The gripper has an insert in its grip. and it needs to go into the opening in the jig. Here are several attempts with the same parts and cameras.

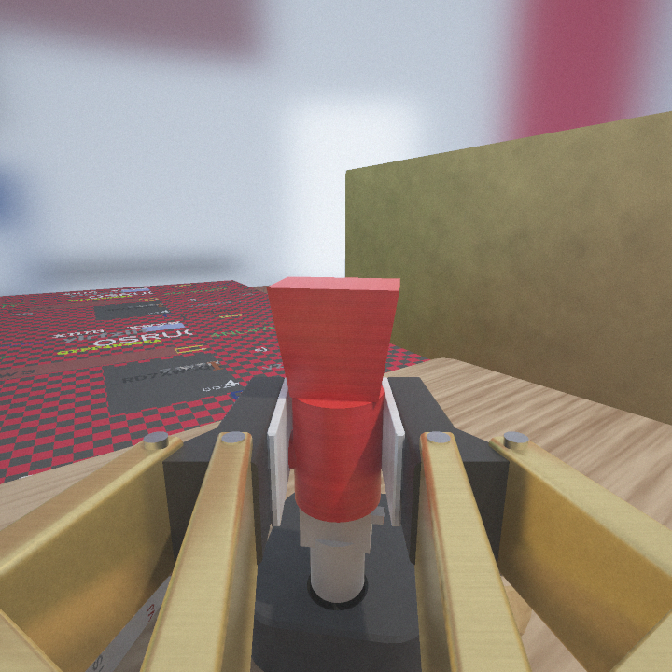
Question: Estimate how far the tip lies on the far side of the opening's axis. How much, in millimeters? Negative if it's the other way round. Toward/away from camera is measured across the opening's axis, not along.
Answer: 0
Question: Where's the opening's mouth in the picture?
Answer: (337, 583)

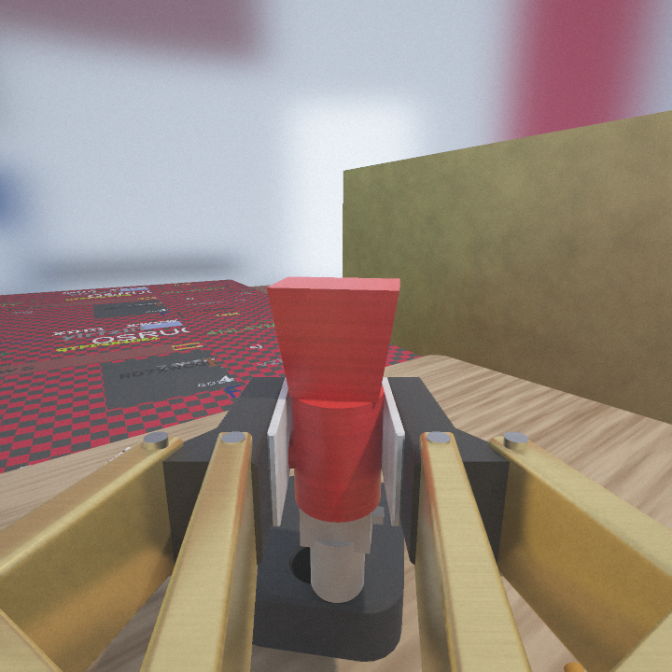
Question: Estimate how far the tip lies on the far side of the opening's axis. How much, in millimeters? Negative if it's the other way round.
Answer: -9
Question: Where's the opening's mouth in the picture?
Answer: (318, 561)

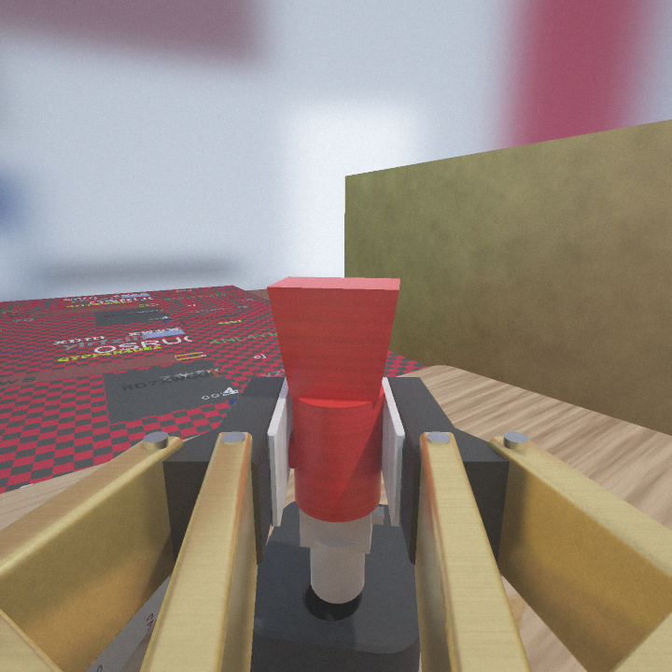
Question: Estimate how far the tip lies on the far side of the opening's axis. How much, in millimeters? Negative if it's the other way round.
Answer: -2
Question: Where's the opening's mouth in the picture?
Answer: (332, 594)

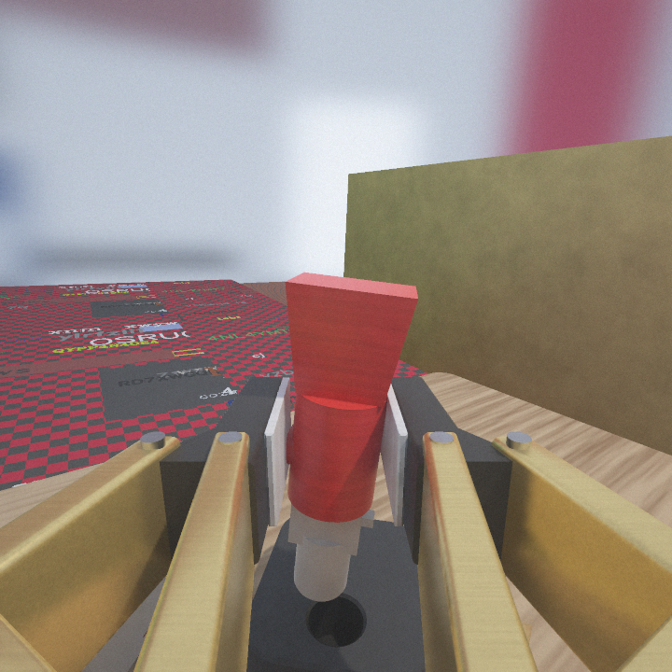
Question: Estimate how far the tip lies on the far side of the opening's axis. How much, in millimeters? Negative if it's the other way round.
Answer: 3
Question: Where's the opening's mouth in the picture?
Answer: (336, 617)

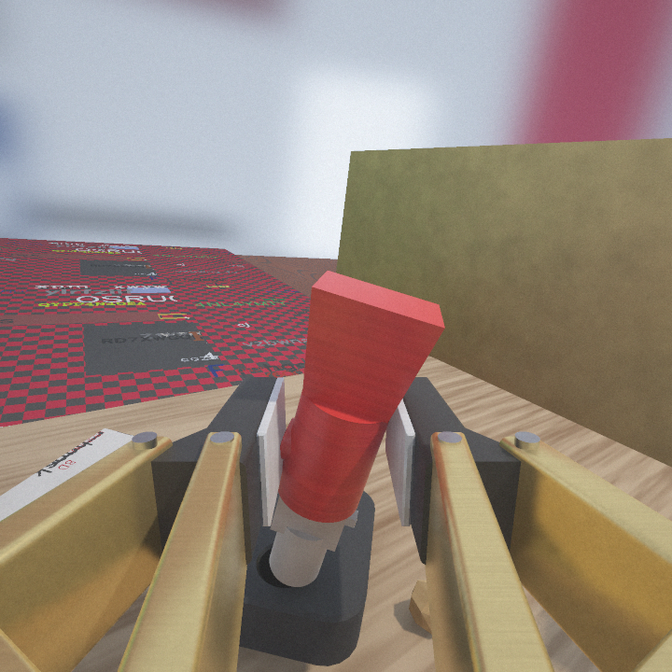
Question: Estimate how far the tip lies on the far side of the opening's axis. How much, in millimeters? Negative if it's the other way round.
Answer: -4
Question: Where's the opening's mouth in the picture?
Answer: (285, 563)

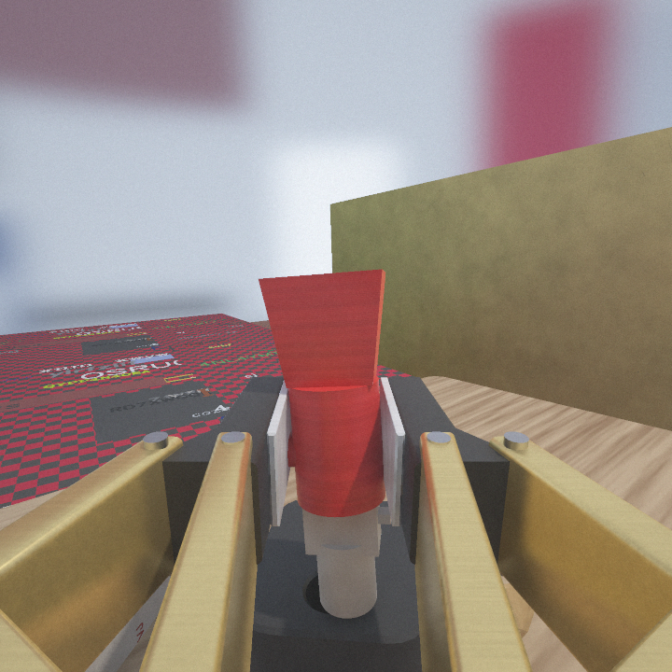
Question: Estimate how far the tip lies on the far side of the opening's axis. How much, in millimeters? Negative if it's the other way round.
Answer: -5
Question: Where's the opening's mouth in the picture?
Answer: (334, 588)
